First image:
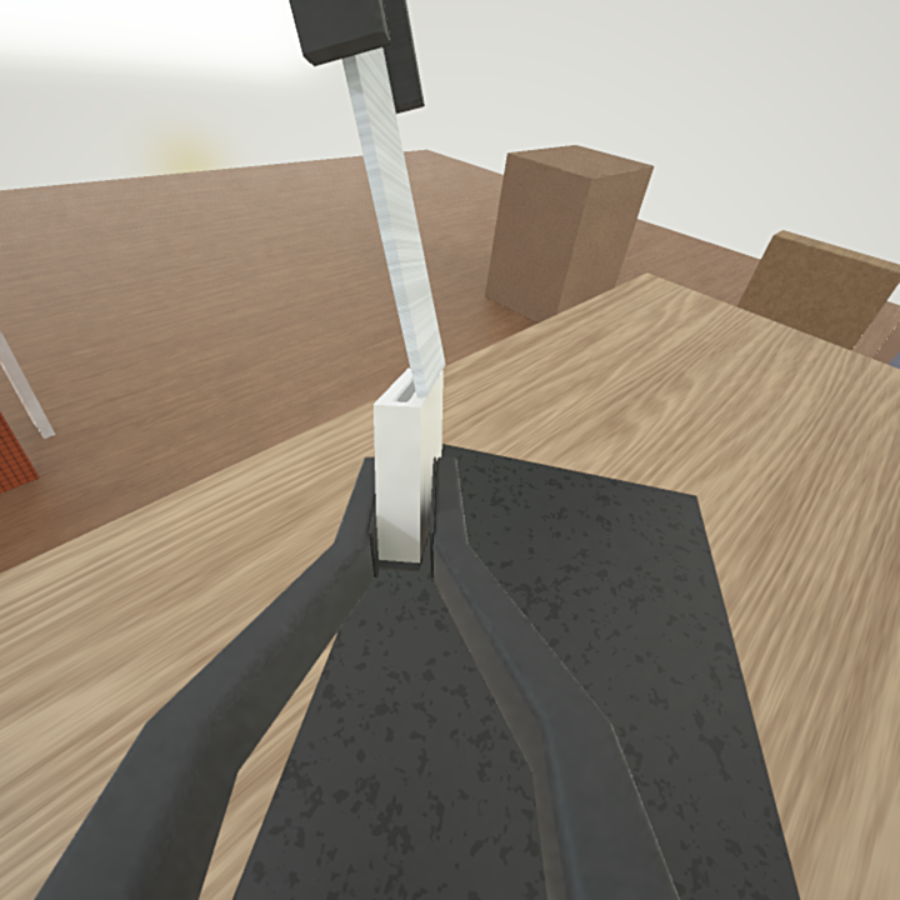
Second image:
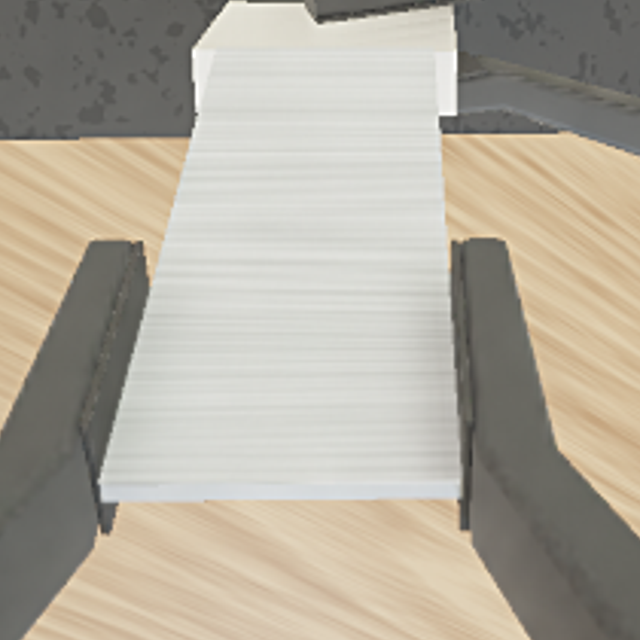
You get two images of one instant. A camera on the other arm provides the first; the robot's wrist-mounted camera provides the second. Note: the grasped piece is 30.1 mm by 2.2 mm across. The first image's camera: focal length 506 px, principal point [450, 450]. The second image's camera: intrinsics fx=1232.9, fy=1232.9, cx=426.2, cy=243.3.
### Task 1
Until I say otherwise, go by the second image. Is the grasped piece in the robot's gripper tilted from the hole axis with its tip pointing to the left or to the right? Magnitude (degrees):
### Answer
1° left

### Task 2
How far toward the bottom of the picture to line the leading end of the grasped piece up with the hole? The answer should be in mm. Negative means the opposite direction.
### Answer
+4.5

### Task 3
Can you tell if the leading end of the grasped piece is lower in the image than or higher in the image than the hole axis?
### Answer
higher

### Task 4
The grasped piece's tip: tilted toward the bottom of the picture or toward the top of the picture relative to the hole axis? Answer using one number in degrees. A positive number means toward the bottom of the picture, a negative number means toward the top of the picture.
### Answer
-12

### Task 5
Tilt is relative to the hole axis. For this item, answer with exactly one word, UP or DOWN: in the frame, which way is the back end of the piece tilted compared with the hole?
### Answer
DOWN
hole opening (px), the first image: [413, 384]
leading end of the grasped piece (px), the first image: [433, 379]
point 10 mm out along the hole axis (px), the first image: [413, 339]
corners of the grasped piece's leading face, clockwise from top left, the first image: [436, 366], [445, 364], [428, 396], [417, 398]
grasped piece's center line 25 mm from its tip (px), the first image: [408, 261]
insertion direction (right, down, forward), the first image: [-0.03, 0.94, 0.34]
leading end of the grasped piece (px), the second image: [325, 54]
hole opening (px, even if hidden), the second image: [325, 83]
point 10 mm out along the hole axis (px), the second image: [319, 102]
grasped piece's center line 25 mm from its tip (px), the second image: [316, 144]
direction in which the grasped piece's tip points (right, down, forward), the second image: [-0.02, -0.57, 0.82]
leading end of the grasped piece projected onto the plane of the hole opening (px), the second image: [326, 51]
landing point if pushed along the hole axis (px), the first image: [433, 385]
